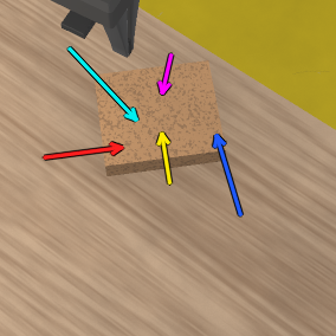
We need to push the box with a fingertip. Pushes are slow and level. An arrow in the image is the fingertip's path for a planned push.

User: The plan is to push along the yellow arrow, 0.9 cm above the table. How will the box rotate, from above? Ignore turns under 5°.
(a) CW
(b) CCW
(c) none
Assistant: c

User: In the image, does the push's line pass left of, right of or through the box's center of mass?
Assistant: Through it

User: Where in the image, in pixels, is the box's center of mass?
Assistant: (158, 117)

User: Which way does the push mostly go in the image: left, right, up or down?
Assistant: up

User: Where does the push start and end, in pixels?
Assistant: From (169, 182) to (161, 133)
